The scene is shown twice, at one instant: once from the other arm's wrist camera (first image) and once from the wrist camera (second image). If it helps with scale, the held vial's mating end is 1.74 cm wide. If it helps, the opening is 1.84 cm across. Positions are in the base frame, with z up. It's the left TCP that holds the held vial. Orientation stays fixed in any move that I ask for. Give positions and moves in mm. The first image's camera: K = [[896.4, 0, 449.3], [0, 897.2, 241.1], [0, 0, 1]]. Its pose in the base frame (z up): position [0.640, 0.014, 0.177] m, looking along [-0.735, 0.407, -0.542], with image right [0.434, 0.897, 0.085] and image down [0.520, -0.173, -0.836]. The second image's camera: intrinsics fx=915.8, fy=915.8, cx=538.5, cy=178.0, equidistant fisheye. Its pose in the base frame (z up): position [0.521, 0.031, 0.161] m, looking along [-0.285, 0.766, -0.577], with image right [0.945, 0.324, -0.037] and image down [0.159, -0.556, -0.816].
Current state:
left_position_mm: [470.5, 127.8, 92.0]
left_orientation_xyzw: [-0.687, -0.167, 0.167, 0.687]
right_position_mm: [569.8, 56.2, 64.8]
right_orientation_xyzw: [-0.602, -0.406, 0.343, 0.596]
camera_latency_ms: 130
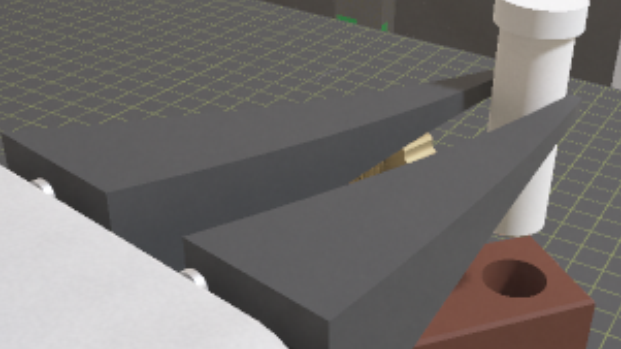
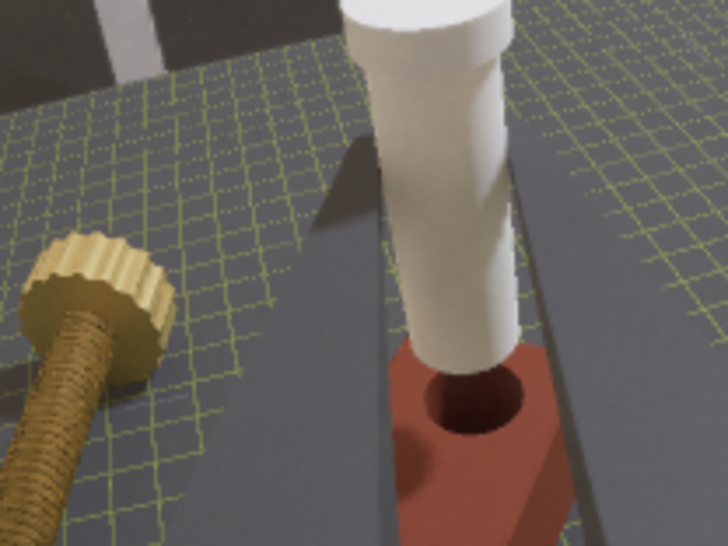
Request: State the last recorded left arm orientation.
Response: [-0.687, -0.167, 0.167, 0.687]
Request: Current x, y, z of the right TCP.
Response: [569.8, 56.2, 64.8]
